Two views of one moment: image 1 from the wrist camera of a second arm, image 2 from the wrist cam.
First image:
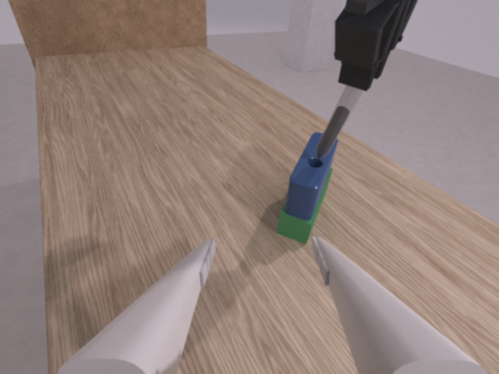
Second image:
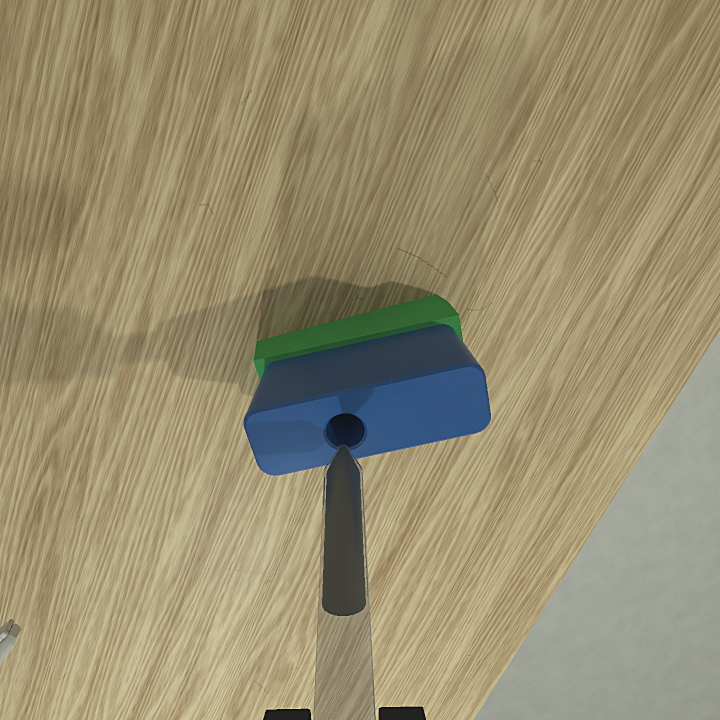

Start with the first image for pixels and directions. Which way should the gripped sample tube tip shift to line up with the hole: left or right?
left

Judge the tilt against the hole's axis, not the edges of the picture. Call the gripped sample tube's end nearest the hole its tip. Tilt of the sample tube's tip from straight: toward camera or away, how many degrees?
Away, 4°

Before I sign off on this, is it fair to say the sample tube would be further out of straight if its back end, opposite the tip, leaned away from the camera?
No

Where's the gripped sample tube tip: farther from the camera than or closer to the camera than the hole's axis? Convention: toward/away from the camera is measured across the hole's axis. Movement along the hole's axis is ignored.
closer

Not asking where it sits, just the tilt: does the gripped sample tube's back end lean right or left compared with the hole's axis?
right

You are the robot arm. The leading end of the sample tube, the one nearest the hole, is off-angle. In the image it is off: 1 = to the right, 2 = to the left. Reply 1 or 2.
2

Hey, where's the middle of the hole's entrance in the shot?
(315, 162)

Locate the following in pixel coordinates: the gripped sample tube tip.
(318, 158)

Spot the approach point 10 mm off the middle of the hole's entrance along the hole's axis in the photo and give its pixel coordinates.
(316, 155)

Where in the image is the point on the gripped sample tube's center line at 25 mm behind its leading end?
(327, 140)

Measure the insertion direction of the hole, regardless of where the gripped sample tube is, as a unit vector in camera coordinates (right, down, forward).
[-0.01, 0.70, 0.71]

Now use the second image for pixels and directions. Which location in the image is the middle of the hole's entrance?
(345, 432)

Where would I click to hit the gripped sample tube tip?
(343, 447)

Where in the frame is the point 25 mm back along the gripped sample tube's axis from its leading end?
(343, 498)

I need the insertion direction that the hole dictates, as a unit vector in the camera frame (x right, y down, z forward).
[-0.04, -0.36, 0.93]

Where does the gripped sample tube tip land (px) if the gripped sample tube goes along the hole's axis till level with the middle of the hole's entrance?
(343, 437)

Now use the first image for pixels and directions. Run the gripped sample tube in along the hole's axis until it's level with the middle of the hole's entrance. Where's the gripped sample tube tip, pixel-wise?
(316, 163)

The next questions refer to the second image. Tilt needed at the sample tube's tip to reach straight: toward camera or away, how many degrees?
Away, 11°

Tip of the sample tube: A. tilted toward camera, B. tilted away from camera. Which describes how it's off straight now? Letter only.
A
